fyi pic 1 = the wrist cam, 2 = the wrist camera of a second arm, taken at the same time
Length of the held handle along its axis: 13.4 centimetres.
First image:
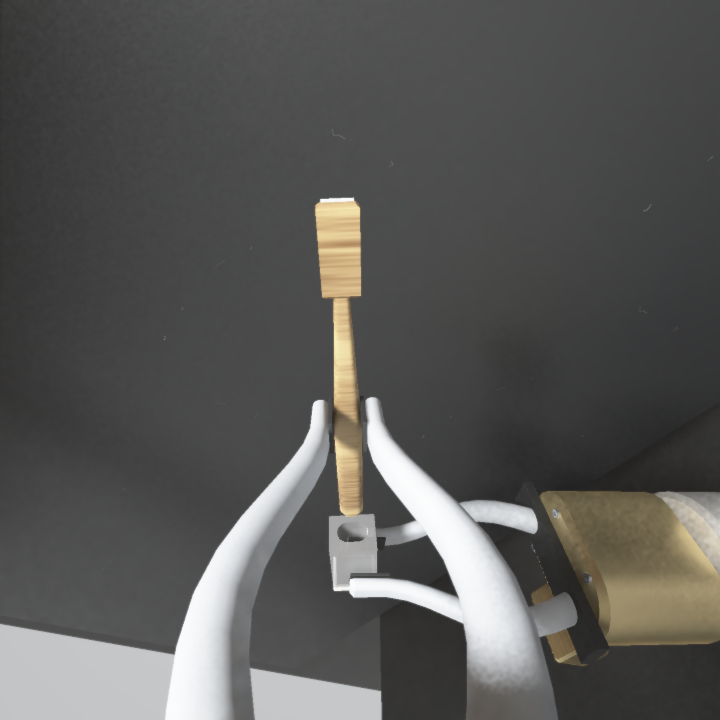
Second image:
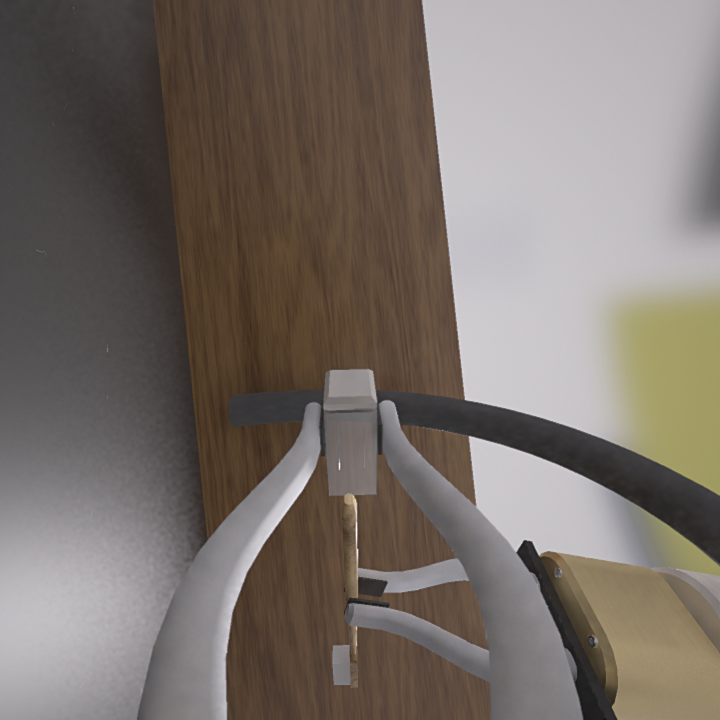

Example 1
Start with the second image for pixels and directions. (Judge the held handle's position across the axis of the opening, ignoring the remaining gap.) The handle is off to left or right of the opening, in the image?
Left
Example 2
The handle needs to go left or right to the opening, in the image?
Right
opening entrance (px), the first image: [352, 531]
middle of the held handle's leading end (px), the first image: [351, 513]
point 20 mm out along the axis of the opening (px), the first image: [351, 506]
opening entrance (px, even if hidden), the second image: [352, 474]
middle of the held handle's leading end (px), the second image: [348, 498]
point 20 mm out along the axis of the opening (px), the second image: [353, 511]
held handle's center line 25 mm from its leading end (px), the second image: [350, 541]
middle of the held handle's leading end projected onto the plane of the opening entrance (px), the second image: [348, 474]
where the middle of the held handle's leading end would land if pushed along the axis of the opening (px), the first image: [352, 528]
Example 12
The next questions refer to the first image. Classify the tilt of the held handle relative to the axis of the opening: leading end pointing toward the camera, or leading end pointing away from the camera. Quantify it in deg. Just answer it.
0°
